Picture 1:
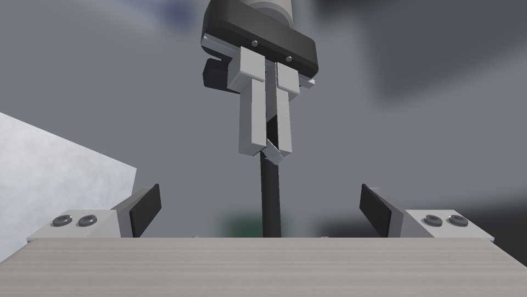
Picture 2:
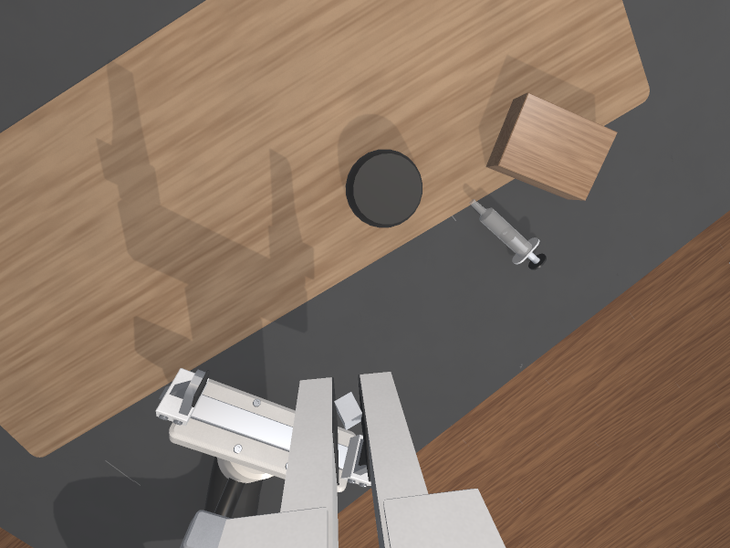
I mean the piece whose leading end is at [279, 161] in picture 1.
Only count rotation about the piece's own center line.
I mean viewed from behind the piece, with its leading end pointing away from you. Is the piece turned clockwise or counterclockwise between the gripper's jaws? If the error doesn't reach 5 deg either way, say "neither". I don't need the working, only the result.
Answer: counterclockwise
